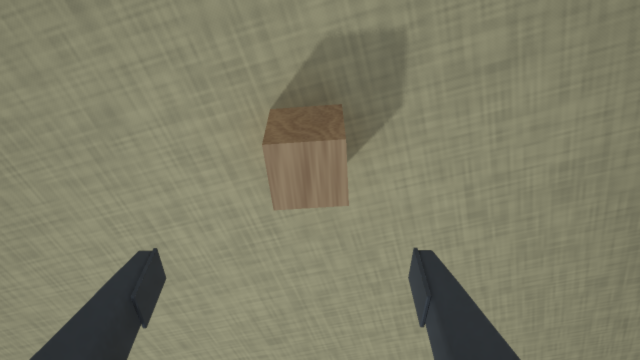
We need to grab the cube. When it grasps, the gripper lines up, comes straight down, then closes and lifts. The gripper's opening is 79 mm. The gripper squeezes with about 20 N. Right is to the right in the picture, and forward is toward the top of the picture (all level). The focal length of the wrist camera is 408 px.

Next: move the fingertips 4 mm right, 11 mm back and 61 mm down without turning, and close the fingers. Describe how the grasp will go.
The fingers miss it, and close on air.

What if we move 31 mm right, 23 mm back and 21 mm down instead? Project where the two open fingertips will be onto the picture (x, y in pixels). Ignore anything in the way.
(272, 266) and (472, 266)

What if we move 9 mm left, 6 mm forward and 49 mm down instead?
(175, 164) and (367, 164)

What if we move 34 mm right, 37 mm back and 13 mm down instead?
(279, 304) and (477, 304)
